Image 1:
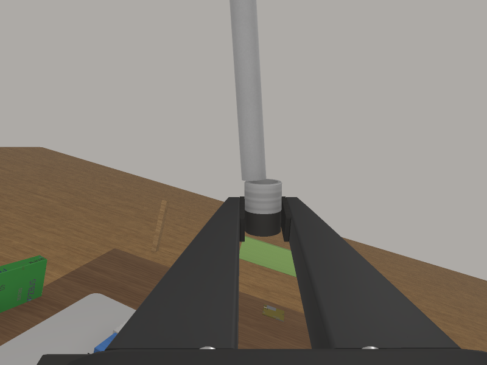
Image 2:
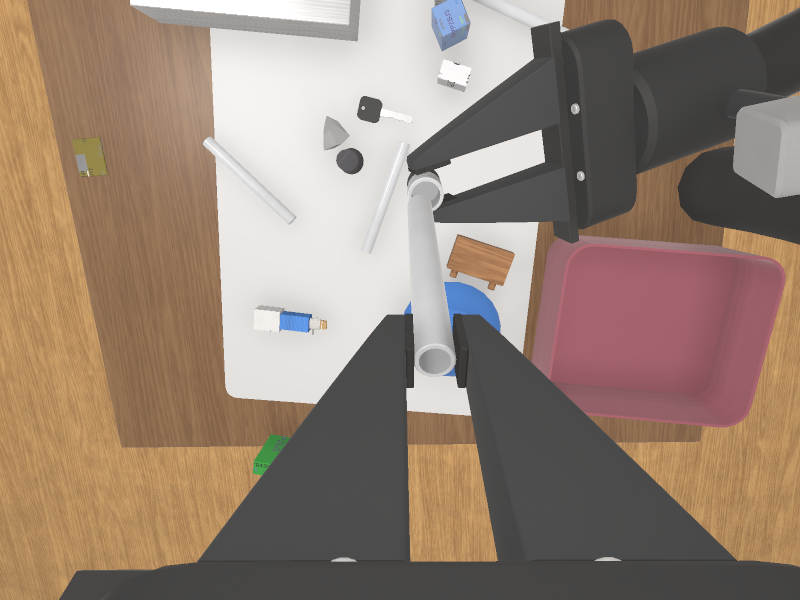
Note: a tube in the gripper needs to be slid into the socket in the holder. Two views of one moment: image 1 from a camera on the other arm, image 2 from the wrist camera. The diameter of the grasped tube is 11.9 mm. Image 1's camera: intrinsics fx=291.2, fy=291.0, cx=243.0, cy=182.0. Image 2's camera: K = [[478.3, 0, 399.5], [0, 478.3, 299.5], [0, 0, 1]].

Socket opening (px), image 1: [263, 181]
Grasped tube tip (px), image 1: [253, 178]
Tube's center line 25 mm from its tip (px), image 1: [250, 126]
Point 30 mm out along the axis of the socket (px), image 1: [264, 116]
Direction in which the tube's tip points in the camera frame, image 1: [0.07, 0.99, 0.15]
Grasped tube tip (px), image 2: [419, 206]
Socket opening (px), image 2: [425, 195]
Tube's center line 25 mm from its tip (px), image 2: [421, 226]
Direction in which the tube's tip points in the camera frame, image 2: [0.00, -0.53, 0.85]
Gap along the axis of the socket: 0.6 mm
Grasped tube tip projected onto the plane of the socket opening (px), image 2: [419, 205]
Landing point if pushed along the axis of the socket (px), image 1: [253, 180]
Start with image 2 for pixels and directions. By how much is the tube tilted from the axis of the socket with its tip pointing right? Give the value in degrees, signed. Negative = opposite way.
1
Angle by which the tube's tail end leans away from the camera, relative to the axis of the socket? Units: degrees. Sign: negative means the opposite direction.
4
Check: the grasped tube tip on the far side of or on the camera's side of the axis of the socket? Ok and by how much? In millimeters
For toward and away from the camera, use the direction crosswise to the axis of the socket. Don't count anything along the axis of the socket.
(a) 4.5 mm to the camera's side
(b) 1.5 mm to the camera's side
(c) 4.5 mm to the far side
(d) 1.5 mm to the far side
c
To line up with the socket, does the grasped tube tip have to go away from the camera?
No
